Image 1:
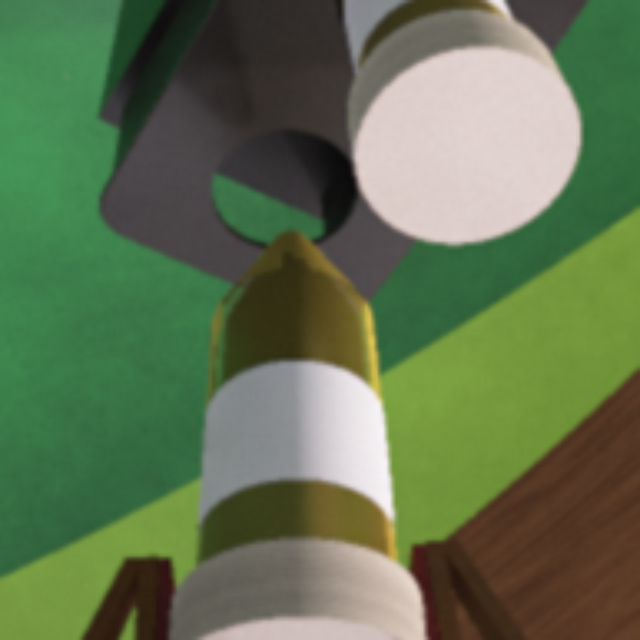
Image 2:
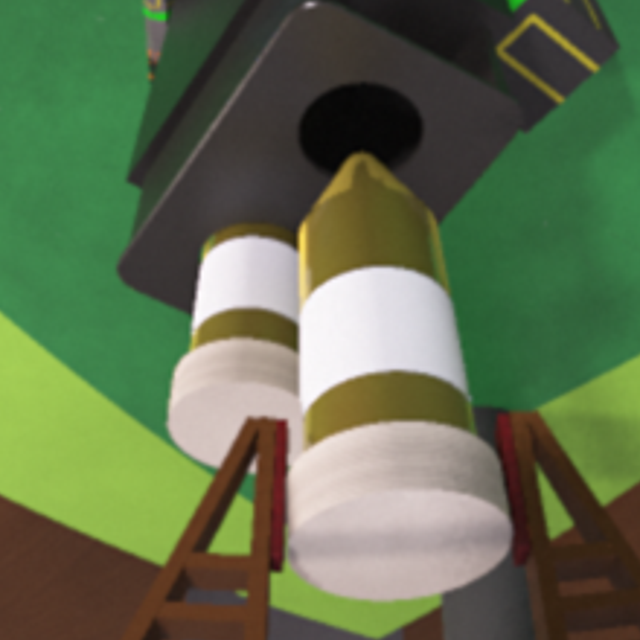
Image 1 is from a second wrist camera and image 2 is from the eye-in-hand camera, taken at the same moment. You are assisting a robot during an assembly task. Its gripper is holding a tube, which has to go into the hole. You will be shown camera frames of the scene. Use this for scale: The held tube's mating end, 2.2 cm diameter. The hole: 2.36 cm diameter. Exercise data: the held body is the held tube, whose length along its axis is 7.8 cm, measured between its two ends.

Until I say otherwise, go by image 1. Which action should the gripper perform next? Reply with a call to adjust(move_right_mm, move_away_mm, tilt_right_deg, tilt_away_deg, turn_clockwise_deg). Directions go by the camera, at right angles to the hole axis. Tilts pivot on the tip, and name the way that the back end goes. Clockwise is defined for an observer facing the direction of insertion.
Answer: adjust(-0.2, -1.8, 2, 0, 0)
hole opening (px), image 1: [285, 192]
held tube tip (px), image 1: [290, 245]
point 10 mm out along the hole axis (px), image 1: [287, 228]
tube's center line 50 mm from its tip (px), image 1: [295, 492]
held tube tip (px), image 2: [361, 165]
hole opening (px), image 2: [361, 134]
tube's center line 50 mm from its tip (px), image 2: [383, 381]
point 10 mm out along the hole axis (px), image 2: [362, 167]
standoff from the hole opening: 11.9 mm
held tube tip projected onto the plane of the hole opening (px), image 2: [359, 127]
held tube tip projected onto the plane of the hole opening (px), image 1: [287, 201]
